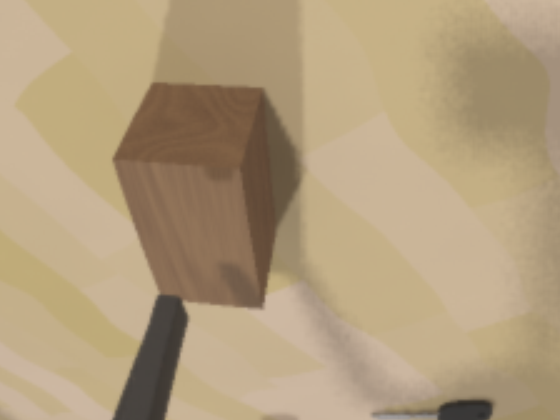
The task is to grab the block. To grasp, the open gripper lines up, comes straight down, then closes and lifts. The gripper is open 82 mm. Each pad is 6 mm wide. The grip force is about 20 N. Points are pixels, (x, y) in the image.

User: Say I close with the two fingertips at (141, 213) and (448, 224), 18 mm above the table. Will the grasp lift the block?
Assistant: Yes
